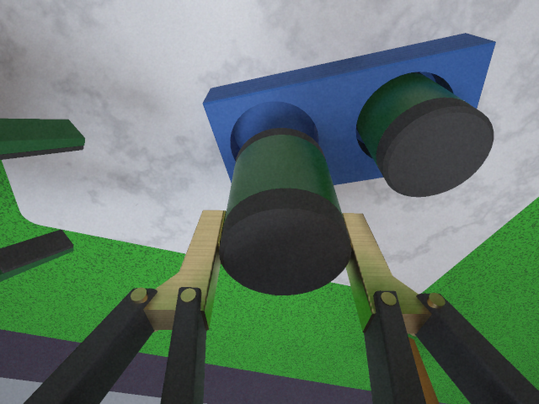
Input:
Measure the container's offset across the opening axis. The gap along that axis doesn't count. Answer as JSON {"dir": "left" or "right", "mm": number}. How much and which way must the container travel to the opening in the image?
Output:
{"dir": "left", "mm": 2.9}
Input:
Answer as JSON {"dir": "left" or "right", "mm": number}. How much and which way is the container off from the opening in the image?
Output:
{"dir": "right", "mm": 2.9}
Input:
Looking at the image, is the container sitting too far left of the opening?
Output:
No
